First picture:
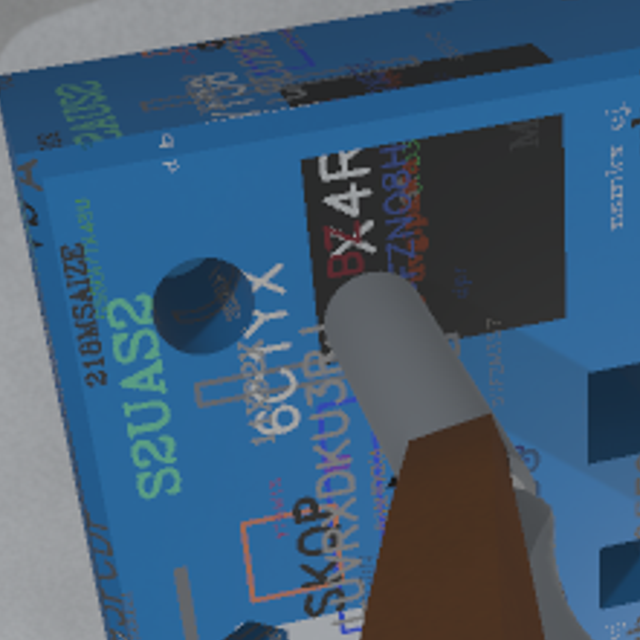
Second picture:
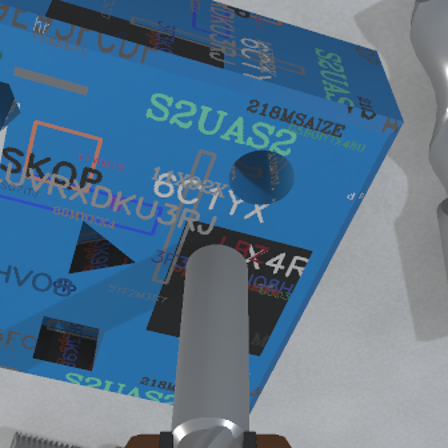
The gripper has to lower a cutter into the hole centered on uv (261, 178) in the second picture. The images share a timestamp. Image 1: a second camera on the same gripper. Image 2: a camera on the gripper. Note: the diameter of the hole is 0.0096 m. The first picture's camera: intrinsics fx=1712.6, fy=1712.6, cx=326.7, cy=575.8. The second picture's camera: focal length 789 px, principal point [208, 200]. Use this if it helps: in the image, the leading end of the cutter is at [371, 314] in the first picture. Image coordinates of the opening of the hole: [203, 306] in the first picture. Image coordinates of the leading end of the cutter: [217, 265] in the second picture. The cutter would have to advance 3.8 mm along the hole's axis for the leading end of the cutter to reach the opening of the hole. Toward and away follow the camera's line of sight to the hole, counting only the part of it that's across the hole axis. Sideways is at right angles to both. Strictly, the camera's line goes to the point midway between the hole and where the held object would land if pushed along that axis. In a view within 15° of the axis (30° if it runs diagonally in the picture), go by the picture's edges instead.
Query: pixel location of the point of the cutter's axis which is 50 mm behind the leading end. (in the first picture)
[547, 629]

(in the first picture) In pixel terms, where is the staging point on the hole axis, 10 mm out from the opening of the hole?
[224, 352]

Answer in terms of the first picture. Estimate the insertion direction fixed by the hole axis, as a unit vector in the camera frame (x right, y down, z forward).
[-0.24, -0.52, 0.82]

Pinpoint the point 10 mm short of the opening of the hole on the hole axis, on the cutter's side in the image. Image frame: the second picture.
[264, 219]

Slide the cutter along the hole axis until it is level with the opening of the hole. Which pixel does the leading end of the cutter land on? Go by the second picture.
[217, 249]

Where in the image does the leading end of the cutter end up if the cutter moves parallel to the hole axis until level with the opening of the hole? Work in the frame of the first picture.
[360, 298]

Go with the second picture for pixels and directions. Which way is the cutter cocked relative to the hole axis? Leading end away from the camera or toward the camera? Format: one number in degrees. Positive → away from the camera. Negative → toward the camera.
+2

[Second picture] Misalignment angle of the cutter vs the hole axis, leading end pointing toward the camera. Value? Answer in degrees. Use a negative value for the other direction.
-2

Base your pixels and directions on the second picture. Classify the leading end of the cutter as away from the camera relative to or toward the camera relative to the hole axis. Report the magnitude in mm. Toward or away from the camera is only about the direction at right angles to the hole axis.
Away, 13 mm

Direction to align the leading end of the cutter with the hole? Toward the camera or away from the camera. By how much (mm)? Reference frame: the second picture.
Toward, 13 mm

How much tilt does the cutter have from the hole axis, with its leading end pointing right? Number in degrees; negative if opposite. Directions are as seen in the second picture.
+1

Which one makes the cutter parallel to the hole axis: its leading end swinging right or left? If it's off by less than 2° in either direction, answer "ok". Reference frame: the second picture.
ok

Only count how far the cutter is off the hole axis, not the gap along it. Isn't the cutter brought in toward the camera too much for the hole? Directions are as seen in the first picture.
No

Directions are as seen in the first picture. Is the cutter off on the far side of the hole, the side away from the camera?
Yes
